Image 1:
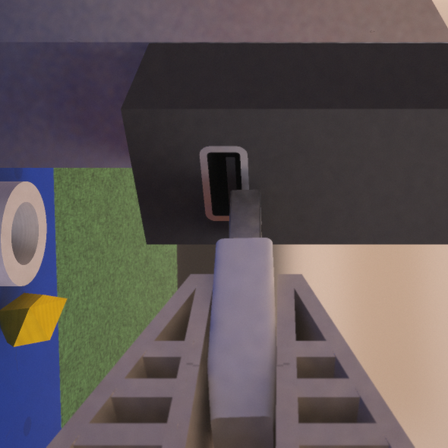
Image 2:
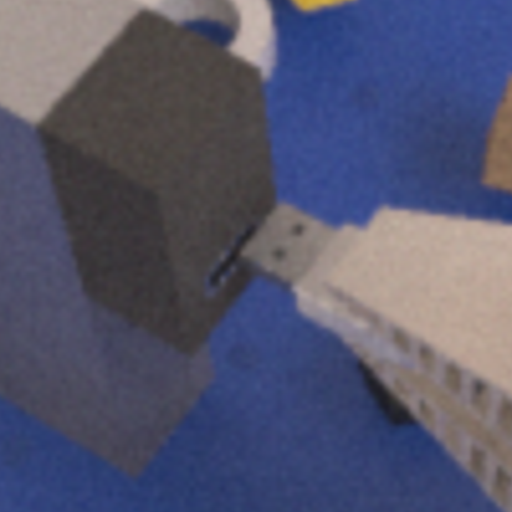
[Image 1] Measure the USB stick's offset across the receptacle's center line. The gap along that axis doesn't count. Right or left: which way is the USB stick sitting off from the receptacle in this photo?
right
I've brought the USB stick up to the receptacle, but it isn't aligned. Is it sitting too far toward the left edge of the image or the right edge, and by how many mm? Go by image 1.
The right edge, 3.8 mm
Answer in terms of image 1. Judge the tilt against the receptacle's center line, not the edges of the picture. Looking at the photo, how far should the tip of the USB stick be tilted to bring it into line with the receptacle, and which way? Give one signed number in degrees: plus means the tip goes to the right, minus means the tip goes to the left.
2.2°
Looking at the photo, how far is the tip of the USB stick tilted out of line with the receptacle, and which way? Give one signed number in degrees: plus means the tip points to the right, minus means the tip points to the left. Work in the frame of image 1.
-2.2°
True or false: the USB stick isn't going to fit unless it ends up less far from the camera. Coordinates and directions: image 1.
True
